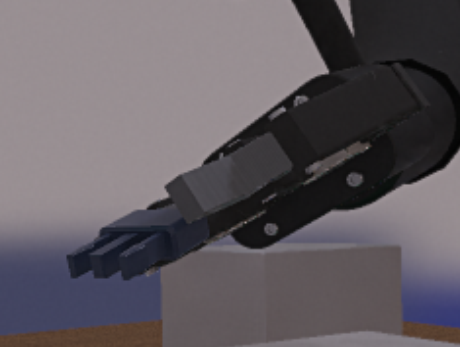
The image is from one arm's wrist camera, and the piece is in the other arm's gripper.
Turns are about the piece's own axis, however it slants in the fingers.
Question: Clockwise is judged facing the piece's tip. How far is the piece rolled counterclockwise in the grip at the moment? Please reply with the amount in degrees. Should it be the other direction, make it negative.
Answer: -28
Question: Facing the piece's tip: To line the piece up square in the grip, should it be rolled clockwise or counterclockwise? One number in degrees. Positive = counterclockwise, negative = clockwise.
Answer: +28
